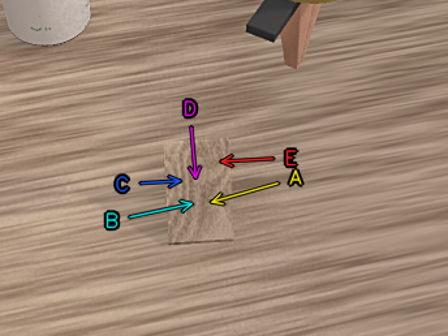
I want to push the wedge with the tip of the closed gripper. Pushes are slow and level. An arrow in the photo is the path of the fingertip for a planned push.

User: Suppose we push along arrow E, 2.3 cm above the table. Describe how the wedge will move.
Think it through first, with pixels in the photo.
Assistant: The push goes from (273, 158) to (221, 161).
In the photo, it goes mostly left.
The center of mass is at (197, 188). Projected to the push's height, it's at (197, 181).
The push's line passes above the center of mass.
Pushing left, above the center of mass, turns it counterclockwise.
Answer: It slides, and turns counterclockwise by about 10° (seen from above).
